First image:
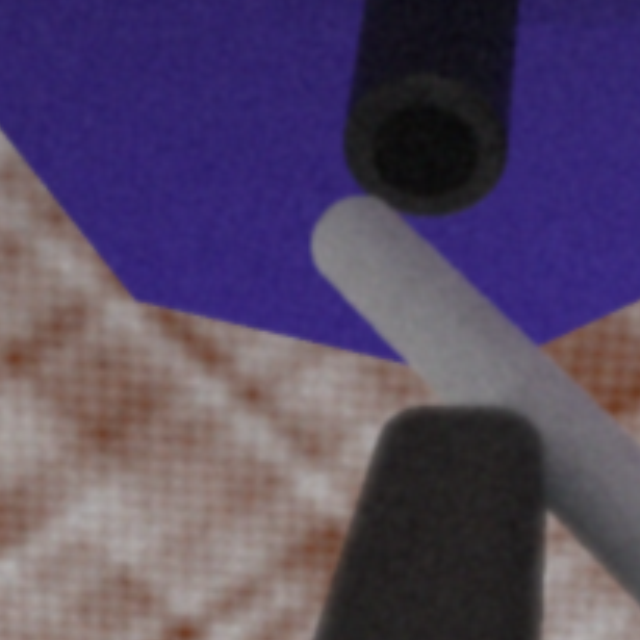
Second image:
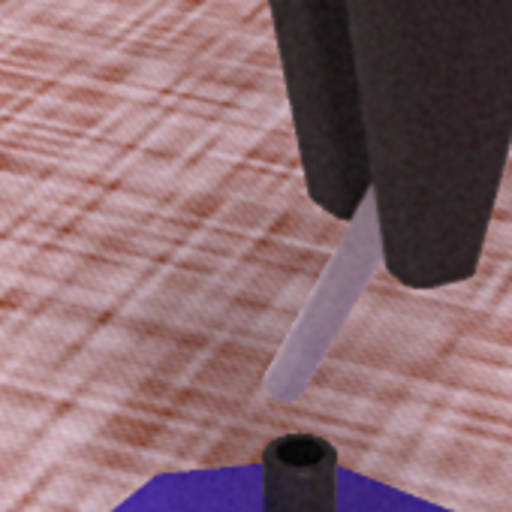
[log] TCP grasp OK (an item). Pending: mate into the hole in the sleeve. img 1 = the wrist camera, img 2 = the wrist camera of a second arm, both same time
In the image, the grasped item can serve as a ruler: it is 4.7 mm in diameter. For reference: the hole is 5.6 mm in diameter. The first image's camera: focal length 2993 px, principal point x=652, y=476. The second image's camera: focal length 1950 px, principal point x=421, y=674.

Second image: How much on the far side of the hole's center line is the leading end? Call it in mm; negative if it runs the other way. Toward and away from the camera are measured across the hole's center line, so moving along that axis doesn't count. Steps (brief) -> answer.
The second image: leading end at x=282, y=385, hole at x=300, y=452
The first image: leading end at x=354, y=238, hole at x=425, y=151
Let g be the gap along the axis, d the offset away from the second image's camera, and s the offset to the right in the second image
s ≈ -1.9 mm
In the second image it looks 7.4 mm out along the axis: 0.82 g + 0.58 d = 7.4
In the first image it looks -3.0 mm across the axis (right is positive): -0.95 d + 0.32 s = -3.0
Solving: g = 7.2 mm, d = 2.5 mm
Answer: 2.5
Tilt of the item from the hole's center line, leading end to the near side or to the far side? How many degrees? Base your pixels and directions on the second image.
20° to the far side
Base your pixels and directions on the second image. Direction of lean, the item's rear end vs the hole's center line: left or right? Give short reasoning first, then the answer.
Leading end at x=282, y=385
20 mm back along its center line: x=346, y=275
If it were straight, that would be at x=282, y=224
The difference has a component of 63.8 px right
At about 9.63 px/mm, that's 63.8 / 9.63 = 6.6 mm
Its rear end leans asin(6.6 / 20) = 19° that way, so its leading end points left
Answer: right
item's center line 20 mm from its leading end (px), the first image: x=515, y=399
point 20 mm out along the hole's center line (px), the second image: x=300, y=297
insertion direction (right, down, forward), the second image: [-0.04, 0.75, 0.66]
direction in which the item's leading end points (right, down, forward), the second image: [-0.39, 0.45, 0.81]
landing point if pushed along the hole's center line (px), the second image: x=283, y=439
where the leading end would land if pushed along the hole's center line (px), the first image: x=365, y=161
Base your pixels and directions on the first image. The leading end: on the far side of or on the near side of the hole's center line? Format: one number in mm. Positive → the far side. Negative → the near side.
1.1
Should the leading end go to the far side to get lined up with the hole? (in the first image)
no
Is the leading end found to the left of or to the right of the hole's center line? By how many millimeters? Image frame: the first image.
3.0 mm left
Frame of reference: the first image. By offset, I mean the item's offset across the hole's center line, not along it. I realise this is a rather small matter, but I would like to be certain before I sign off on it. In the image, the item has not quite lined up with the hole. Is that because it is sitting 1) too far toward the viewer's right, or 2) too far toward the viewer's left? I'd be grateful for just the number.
2
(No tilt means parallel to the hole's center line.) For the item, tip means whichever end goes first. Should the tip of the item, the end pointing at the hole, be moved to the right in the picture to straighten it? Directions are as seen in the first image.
Yes
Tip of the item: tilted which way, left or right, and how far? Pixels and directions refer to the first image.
24° to the left
